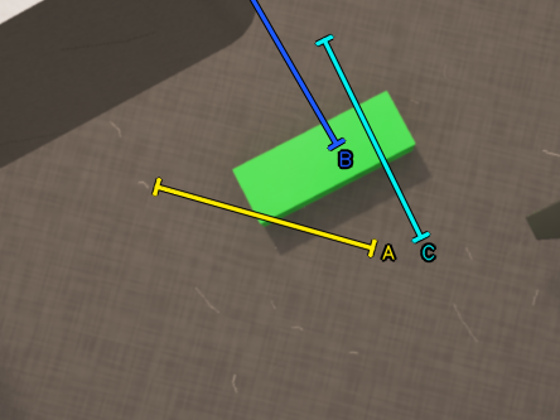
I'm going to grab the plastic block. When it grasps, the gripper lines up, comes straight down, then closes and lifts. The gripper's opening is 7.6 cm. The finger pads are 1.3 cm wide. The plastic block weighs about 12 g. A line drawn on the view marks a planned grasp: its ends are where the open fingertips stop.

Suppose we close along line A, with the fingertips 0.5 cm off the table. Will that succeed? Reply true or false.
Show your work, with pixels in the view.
Open fingertips: (156, 186) and (372, 248)
Way in: clear.
The fingers overlap it by 0.6 cm from their tips.
They meet a corner or a slope.
That's too steep for friction to hold.
Answer: false
